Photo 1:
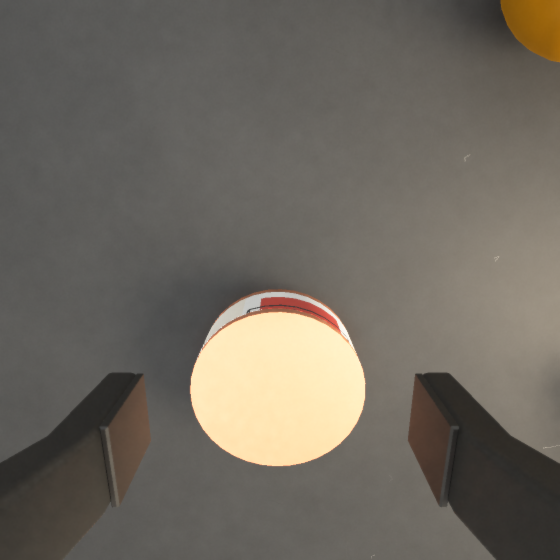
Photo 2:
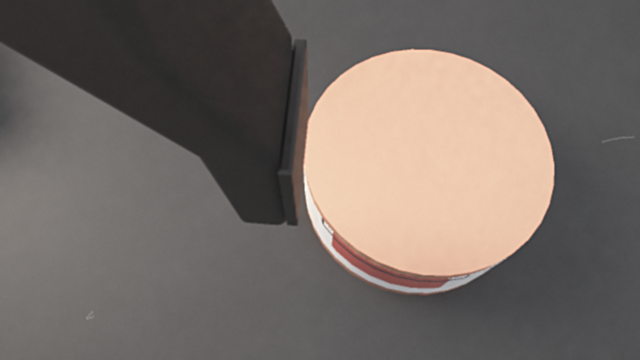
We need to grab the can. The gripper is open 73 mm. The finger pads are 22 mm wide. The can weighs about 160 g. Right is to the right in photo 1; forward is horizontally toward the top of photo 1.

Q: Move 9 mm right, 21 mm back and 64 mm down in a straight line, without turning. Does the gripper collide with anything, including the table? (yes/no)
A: no
